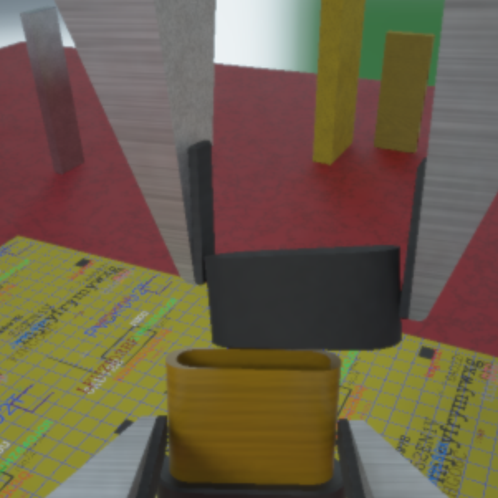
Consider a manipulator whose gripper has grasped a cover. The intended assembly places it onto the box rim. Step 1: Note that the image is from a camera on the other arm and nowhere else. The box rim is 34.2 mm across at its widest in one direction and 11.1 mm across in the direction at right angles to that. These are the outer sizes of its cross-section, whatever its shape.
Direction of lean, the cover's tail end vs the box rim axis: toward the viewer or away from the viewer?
away
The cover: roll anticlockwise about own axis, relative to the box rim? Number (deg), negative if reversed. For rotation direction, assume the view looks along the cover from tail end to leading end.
-22
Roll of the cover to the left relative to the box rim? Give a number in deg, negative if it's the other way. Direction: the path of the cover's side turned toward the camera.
+22
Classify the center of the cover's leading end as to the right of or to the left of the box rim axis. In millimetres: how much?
right, 9.6 mm
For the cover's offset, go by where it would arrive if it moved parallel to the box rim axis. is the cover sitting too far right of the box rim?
yes
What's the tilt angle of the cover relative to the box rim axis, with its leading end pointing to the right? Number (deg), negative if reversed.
+6
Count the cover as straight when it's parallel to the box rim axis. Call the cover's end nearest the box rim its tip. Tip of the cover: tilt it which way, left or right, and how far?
6° to the left
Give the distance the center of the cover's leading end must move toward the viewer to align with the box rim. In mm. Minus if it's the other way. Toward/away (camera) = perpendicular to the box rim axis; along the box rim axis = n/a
+2.1
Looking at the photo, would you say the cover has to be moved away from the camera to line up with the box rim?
No
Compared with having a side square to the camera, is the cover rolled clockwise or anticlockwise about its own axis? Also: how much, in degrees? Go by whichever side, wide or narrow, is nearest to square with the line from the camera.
clockwise, 18°
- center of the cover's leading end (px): (303, 340)
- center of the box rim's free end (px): (253, 358)
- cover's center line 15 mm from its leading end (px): (298, 264)
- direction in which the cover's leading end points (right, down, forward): [0.07, 0.97, 0.22]
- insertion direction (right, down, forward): [-0.02, 0.94, 0.35]
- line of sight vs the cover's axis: 77°
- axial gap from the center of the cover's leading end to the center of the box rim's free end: 3.3 mm
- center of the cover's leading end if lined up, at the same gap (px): (253, 342)
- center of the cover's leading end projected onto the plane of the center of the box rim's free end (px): (302, 356)
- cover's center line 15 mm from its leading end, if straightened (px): (306, 265)
